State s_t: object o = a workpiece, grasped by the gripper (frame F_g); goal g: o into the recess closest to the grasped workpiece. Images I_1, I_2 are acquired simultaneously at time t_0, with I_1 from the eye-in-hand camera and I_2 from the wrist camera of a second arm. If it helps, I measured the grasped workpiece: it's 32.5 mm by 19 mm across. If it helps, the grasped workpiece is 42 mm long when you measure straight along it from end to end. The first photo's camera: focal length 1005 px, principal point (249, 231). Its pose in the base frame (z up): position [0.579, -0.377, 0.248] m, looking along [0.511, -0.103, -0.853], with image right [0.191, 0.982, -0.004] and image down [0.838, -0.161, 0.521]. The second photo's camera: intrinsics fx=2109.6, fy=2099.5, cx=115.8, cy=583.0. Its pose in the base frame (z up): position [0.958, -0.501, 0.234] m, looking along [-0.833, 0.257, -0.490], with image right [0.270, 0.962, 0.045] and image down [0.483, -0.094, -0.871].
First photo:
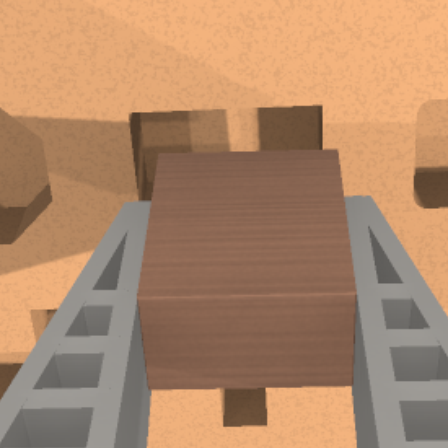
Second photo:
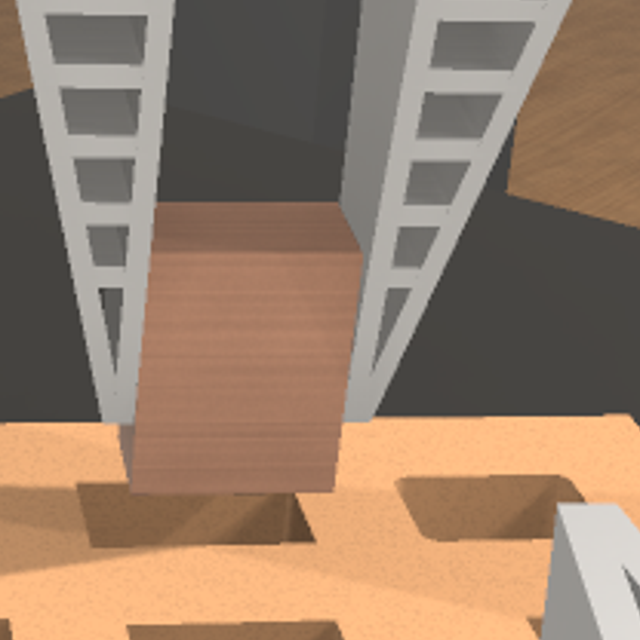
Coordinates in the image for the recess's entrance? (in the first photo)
(228, 163)

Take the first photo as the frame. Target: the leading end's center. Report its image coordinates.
(249, 194)

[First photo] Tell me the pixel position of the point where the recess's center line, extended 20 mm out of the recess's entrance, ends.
(226, 216)

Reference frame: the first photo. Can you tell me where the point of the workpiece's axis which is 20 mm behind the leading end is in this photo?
(249, 259)

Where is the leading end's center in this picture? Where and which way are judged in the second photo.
(223, 464)

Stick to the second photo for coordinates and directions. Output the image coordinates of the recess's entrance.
(193, 512)

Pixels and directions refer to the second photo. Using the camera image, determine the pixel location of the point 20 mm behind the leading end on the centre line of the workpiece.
(233, 354)

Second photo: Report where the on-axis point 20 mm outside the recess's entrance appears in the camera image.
(201, 401)

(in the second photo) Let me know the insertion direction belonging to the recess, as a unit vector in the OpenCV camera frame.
[-0.05, 0.87, 0.49]

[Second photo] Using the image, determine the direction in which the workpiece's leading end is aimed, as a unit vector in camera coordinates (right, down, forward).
[-0.05, 0.83, 0.55]

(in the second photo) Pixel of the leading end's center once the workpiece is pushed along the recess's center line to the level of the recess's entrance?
(219, 516)

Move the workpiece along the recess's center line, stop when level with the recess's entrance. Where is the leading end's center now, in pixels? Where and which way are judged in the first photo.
(249, 170)

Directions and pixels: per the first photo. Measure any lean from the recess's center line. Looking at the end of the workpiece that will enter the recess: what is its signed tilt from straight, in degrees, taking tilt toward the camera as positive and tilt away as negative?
4°

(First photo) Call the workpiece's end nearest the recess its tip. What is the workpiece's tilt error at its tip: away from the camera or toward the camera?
The tip is off by 4° toward the camera.

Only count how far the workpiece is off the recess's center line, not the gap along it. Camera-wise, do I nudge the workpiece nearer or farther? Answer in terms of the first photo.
nearer

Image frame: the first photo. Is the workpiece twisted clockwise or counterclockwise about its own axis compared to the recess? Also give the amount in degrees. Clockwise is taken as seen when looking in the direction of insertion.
clockwise, 1 deg
